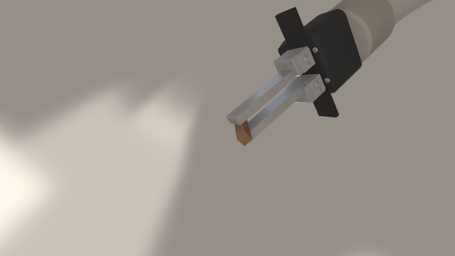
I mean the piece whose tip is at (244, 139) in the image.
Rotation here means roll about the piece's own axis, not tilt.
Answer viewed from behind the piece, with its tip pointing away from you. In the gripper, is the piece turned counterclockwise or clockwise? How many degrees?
16° clockwise
